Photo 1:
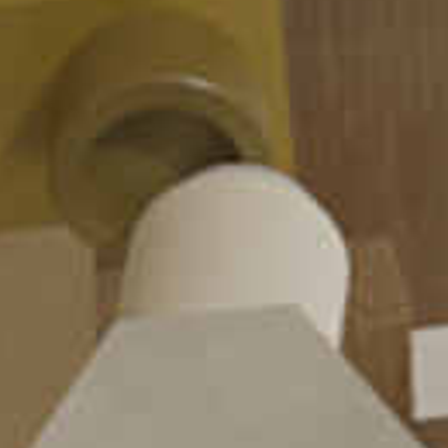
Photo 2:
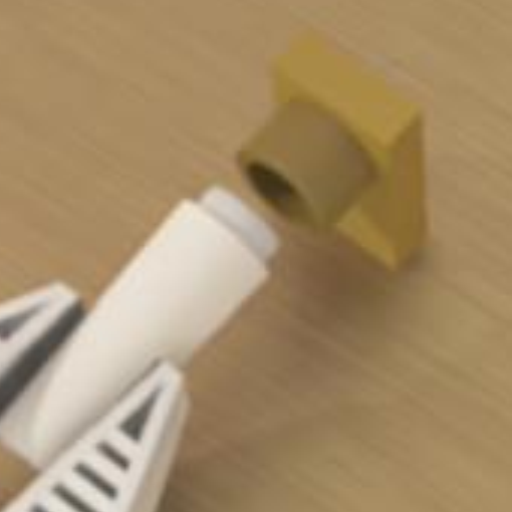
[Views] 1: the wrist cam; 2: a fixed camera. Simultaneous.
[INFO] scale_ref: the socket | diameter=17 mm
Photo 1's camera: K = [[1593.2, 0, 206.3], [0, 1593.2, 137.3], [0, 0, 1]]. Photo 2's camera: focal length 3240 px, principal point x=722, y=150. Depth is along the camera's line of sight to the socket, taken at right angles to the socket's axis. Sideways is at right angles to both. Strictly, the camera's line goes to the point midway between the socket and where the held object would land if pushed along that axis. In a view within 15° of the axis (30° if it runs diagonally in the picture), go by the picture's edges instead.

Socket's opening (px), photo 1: x=162, y=177
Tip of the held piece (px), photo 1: x=243, y=232
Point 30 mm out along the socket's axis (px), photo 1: x=175, y=360
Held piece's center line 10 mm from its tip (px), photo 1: x=233, y=291
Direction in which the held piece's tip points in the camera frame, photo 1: [0.11, -0.50, 0.86]
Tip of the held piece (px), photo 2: x=246, y=215
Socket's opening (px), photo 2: x=280, y=194
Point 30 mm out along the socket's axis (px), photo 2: x=175, y=303
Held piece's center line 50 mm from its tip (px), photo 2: x=65, y=415
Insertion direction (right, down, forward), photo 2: [0.60, -0.68, 0.42]
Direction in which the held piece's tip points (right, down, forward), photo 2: [0.63, -0.73, 0.25]
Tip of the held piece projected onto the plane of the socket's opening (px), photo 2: x=282, y=178
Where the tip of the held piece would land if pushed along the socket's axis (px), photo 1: x=235, y=177
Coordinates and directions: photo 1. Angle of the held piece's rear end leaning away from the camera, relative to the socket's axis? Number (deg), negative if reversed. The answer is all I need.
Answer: -2
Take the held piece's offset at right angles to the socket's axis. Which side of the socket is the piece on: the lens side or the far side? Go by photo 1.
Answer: the far side
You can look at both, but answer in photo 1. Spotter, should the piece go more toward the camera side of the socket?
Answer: Yes
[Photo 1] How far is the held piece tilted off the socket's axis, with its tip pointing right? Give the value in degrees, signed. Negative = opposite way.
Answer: 10
